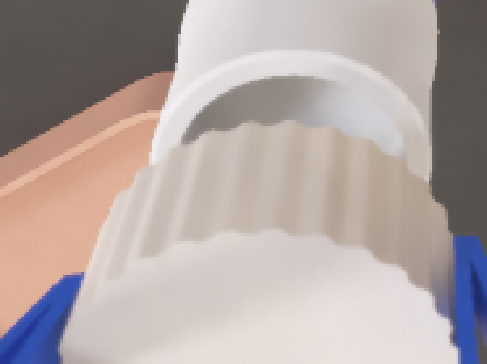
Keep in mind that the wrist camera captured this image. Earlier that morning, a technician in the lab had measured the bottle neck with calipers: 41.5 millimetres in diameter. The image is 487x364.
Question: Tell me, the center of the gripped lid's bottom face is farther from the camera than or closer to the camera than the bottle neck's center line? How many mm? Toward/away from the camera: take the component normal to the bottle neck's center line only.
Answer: Farther, 0.3 mm

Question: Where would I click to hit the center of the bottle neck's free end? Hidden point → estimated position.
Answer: [292, 170]

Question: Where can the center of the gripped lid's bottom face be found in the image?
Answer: [279, 262]

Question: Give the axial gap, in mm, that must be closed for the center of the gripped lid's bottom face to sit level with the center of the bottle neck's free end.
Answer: 16.4 mm

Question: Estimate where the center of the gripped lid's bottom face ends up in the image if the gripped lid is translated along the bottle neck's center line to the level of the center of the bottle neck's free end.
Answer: [292, 171]
